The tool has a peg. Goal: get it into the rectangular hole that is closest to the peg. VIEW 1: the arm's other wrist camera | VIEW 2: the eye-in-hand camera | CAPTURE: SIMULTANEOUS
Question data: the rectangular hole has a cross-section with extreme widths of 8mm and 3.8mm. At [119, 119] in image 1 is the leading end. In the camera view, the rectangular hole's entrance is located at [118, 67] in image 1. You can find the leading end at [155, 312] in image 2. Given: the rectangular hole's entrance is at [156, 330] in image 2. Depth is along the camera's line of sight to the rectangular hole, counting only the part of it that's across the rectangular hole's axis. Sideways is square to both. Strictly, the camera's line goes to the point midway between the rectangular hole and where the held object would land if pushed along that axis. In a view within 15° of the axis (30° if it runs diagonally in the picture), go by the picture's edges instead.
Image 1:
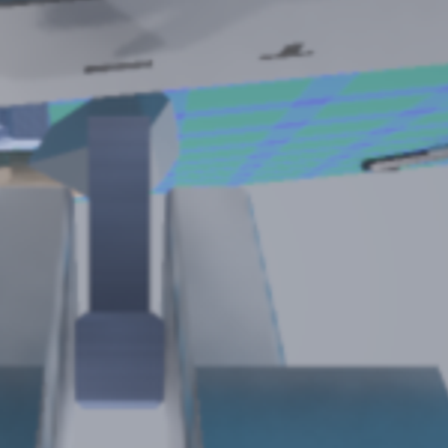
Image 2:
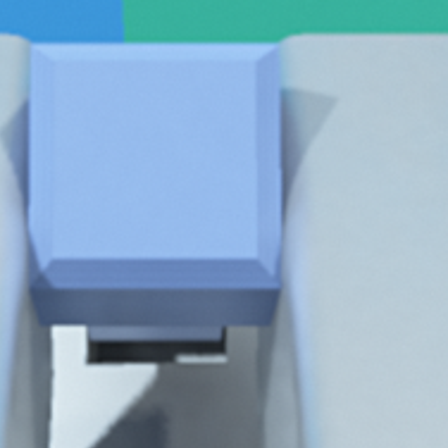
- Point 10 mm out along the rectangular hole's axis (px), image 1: [126, 152]
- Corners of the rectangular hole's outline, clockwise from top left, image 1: [84, 66], [153, 60], [151, 67], [85, 74]
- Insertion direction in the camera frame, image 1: [-0.10, -0.99, -0.04]
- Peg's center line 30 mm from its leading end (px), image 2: [155, 181]
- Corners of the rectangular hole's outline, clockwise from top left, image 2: [88, 299], [225, 296], [225, 361], [87, 363]
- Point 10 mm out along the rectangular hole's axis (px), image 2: [138, 284]
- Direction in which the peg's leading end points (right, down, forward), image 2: [0.00, 0.18, 0.98]
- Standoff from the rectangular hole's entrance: 6.1 mm
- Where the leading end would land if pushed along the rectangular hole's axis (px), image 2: [165, 339]
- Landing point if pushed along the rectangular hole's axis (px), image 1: [114, 66]

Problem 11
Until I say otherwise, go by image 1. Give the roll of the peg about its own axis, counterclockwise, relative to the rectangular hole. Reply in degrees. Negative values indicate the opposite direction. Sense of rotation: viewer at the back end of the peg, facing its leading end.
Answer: 0

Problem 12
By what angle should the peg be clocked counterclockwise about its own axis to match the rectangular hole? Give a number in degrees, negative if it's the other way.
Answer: 0

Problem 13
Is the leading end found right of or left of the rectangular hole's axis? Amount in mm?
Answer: Left, 0.5 mm

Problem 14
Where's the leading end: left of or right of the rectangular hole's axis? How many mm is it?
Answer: Left, 0.5 mm

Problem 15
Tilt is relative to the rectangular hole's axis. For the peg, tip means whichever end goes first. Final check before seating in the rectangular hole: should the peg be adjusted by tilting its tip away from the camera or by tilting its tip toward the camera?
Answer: It should be adjusted by tilting its tip 4° toward the camera.

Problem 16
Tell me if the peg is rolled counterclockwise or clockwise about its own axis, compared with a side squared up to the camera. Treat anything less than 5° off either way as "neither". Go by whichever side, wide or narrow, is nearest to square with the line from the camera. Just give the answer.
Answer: neither

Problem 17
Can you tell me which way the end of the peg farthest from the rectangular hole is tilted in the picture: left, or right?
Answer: Left

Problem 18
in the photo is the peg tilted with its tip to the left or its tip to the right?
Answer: right

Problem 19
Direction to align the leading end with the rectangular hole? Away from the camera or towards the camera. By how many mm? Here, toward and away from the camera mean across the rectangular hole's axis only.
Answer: Away, 0.6 mm
